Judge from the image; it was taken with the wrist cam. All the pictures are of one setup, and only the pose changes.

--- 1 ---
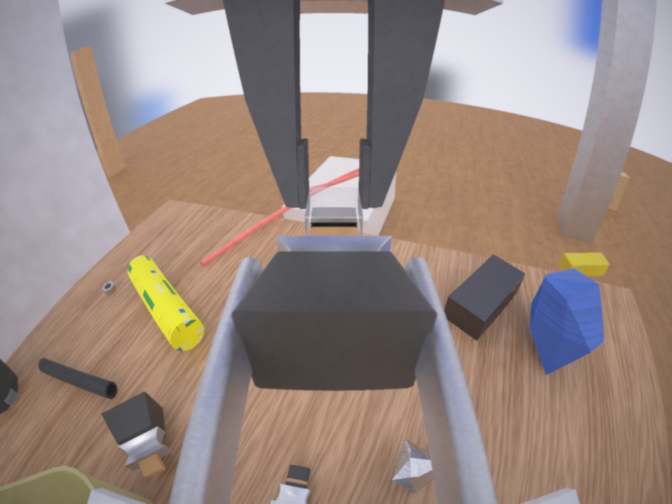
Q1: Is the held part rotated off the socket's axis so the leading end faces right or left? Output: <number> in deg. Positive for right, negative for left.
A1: 0
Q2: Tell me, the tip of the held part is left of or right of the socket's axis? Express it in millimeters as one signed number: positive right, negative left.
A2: 0.0
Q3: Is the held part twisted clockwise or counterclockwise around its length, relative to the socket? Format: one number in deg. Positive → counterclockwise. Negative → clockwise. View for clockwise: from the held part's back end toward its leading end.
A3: 0
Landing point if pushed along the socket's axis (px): (333, 229)

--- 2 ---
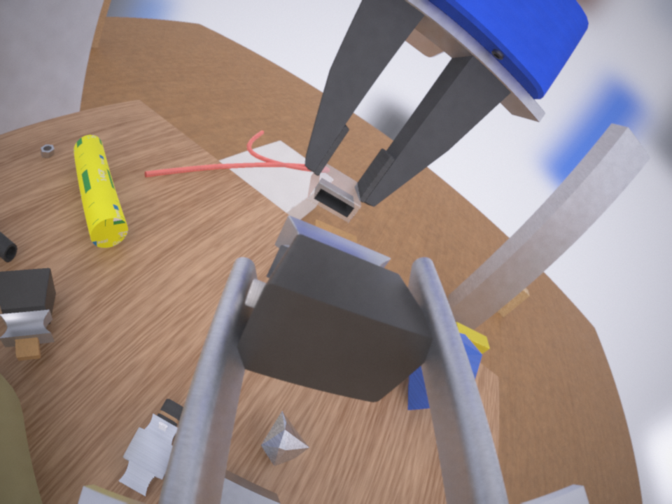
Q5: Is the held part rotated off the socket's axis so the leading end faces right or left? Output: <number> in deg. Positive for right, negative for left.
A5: 0
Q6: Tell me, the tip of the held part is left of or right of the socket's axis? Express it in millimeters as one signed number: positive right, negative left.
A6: -0.3
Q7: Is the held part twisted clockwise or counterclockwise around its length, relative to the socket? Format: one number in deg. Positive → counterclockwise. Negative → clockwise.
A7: 7
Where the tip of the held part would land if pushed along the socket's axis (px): (333, 203)

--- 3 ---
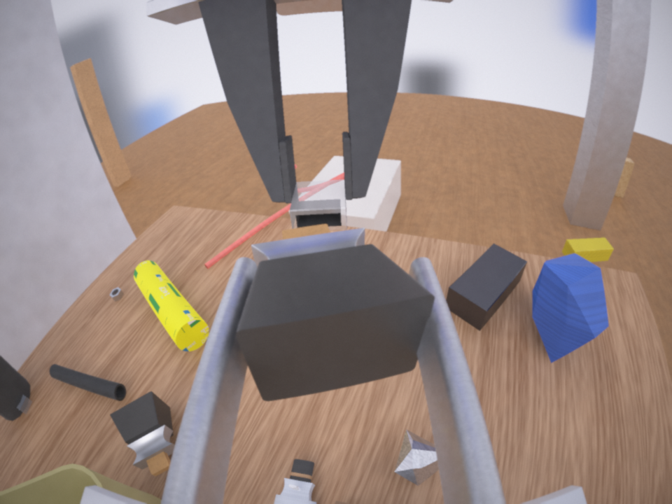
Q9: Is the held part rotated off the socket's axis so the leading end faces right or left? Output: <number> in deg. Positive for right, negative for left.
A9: -13
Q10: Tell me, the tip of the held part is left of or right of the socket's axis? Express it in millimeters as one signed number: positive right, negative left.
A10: -4.0
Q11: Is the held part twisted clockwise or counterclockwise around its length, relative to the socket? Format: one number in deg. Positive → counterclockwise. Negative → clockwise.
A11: -1
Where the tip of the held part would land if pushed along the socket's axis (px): (306, 221)

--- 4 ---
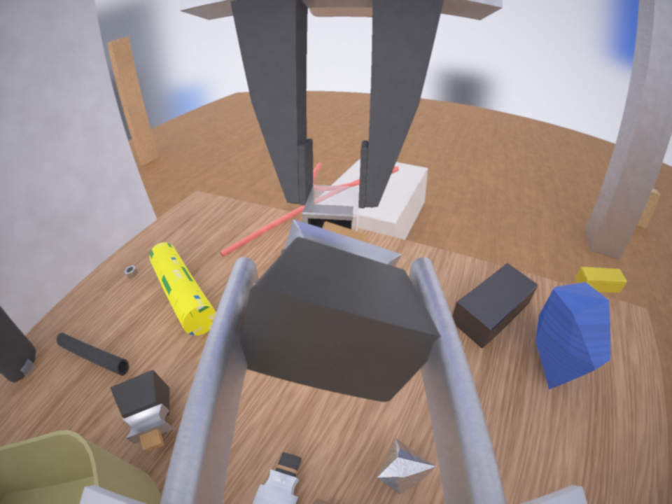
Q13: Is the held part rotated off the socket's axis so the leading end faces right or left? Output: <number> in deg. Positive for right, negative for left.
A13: -2
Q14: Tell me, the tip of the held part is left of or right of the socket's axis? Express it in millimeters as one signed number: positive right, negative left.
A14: 5.3
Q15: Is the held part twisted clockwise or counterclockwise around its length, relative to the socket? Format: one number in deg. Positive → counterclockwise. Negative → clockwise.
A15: -18
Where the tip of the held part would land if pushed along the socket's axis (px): (346, 222)

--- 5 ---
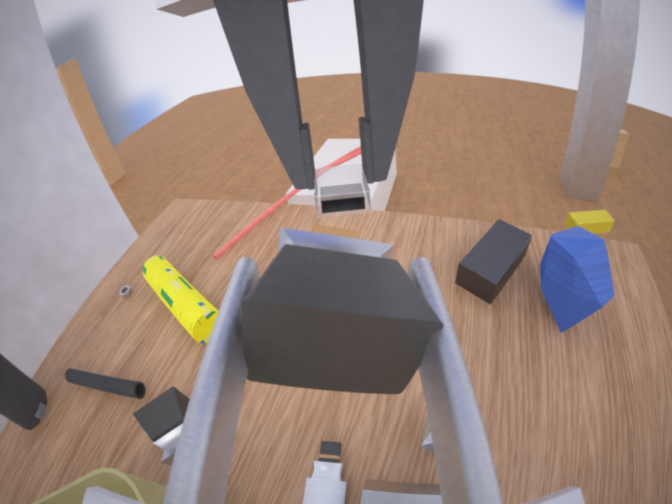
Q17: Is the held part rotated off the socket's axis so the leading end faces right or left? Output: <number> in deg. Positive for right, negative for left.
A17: 2
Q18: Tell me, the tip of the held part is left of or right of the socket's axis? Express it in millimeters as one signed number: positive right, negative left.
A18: -3.7
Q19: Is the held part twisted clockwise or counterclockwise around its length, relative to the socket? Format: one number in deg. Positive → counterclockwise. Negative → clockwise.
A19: -15
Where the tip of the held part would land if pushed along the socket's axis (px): (333, 214)

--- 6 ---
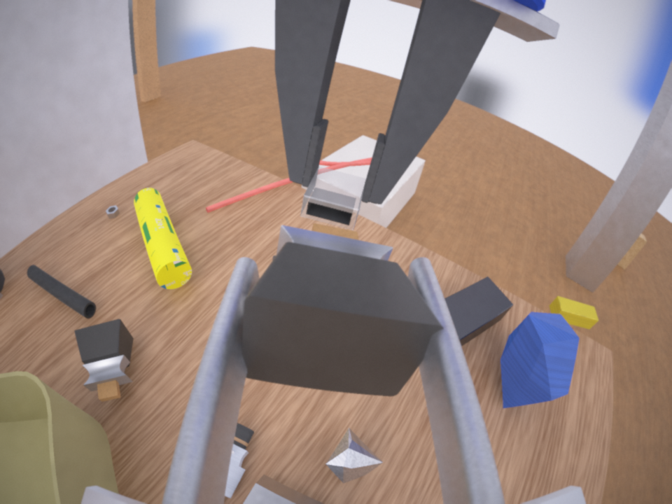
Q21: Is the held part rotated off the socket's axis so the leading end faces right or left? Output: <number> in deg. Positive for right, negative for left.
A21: -9
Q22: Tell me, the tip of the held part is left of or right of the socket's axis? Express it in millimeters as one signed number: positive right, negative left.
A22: 3.5
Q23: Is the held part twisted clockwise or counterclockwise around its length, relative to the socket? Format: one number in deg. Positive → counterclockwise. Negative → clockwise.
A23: -2
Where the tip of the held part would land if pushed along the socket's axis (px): (337, 222)

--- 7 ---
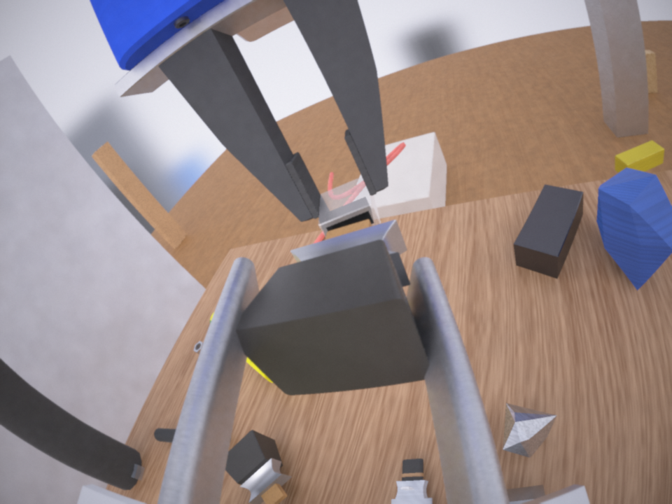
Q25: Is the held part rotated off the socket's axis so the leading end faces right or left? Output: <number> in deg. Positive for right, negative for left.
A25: 7
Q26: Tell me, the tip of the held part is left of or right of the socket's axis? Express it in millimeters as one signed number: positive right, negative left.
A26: 0.0
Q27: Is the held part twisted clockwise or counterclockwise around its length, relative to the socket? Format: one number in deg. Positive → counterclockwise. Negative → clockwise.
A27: -1
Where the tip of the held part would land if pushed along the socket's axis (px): (350, 225)

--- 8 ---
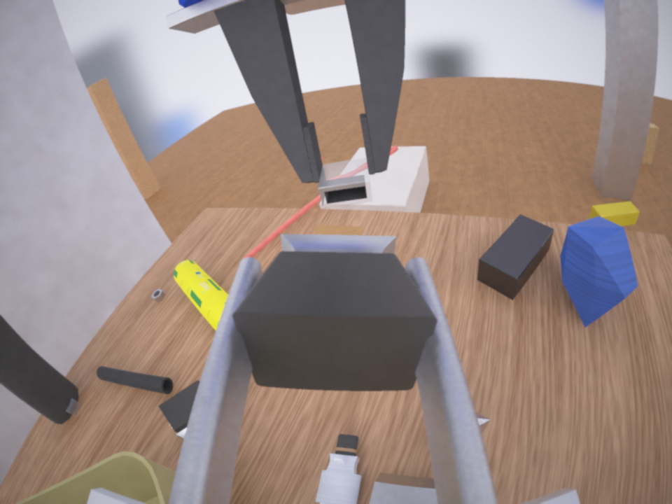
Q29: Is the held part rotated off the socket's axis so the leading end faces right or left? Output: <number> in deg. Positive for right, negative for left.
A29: 0
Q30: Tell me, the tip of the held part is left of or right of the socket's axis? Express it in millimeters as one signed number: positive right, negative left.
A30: -1.9
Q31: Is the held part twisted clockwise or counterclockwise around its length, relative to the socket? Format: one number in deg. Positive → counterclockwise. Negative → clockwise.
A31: -11
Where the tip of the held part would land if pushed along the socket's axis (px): (340, 202)
